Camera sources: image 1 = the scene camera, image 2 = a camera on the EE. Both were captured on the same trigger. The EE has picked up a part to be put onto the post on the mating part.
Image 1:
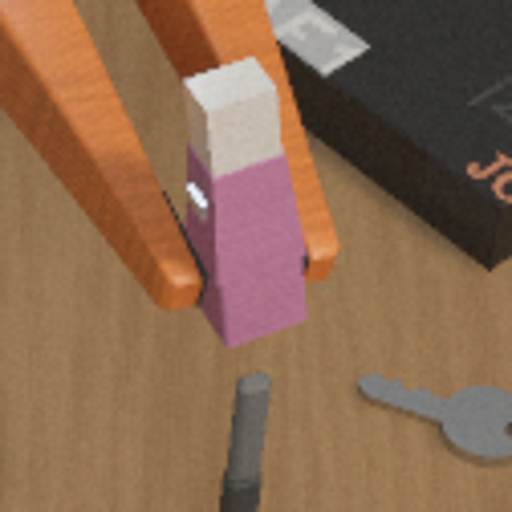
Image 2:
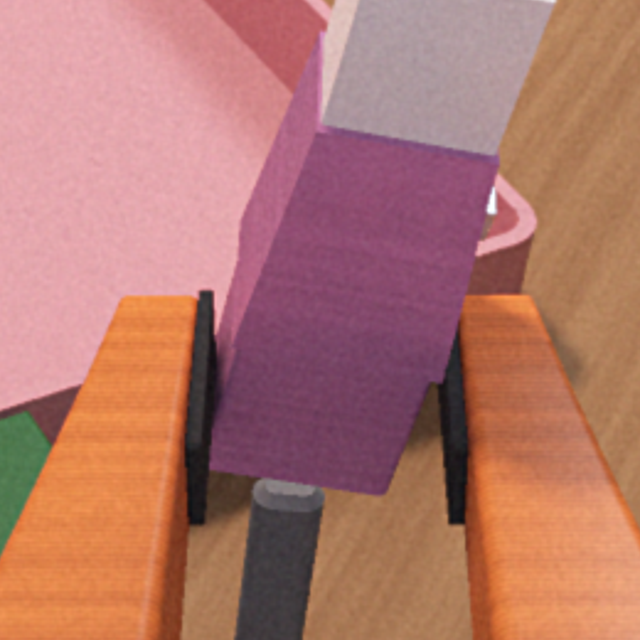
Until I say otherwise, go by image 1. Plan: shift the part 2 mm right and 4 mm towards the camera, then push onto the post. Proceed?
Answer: Not yet. Tilt the part's top 9° right and 2° towards the camera, pivoting on its leading end. Then make that move, and slide it straight on.
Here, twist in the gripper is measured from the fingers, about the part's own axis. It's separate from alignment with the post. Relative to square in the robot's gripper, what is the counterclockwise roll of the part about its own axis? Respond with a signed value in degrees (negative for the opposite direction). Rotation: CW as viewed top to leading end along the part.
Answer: -1
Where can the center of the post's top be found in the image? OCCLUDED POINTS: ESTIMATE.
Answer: [254, 379]
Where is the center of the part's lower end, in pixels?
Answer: [252, 311]
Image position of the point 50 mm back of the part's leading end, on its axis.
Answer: [230, 88]
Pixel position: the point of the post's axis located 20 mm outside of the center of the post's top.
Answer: [264, 300]
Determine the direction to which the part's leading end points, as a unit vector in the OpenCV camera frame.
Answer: [0.06, 0.71, 0.70]
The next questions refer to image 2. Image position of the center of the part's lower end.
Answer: [297, 422]
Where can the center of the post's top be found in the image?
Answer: [289, 486]
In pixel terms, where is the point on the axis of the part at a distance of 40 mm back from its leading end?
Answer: [418, 65]
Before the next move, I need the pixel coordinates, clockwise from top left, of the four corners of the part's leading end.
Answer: [210, 348], [387, 377], [387, 499], [200, 470]
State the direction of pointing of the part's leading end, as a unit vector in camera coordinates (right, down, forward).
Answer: [-0.22, 0.69, 0.69]
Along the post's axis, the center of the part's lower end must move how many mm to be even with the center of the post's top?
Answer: 12 mm
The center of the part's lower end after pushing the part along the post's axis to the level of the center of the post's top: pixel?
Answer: [282, 524]
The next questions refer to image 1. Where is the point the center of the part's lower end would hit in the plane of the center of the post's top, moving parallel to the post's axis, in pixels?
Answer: [246, 359]
